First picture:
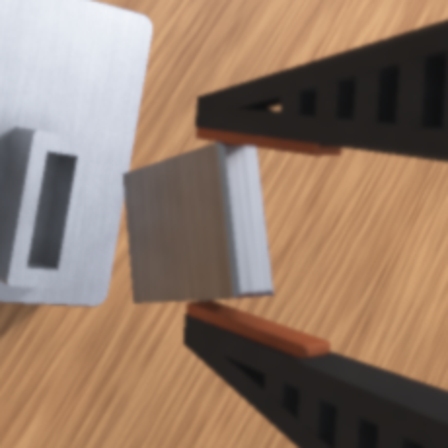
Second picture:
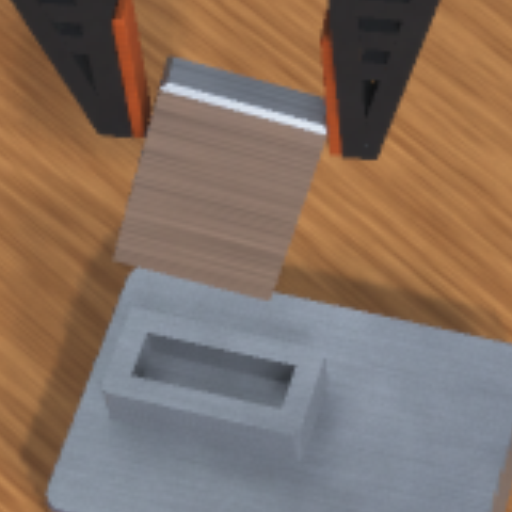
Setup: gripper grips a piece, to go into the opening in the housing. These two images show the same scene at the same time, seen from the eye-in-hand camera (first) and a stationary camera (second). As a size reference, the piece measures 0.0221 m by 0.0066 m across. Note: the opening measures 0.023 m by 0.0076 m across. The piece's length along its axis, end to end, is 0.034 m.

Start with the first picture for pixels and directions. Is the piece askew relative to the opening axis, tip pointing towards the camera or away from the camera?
away

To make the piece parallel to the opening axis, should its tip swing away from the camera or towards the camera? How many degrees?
17° towards

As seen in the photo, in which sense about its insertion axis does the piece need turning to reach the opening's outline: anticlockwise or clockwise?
clockwise

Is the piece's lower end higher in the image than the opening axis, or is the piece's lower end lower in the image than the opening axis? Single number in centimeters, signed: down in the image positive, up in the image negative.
0.0

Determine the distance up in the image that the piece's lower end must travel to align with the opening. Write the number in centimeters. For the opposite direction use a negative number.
0.0

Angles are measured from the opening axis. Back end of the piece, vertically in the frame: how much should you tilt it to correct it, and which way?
11°, down

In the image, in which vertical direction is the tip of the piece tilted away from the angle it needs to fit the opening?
Down
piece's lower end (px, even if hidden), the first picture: x=142, y=237
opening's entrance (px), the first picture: x=52, y=211
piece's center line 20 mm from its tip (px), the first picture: x=199, y=226
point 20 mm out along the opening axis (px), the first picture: x=113, y=228
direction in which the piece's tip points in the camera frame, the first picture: [-0.39, 0.23, 0.89]
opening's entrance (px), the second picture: x=213, y=370
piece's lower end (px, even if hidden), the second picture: x=194, y=267
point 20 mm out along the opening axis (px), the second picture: x=200, y=299
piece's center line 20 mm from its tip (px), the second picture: x=225, y=167
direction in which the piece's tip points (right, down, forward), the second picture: [-0.28, 0.62, 0.73]
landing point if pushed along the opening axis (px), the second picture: x=213, y=370
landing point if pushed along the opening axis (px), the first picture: x=52, y=210

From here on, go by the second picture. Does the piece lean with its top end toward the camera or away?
away

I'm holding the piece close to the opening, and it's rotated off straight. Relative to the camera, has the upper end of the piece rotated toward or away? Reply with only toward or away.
away

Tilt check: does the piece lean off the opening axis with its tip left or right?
left

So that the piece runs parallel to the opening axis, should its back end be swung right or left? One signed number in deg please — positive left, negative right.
19
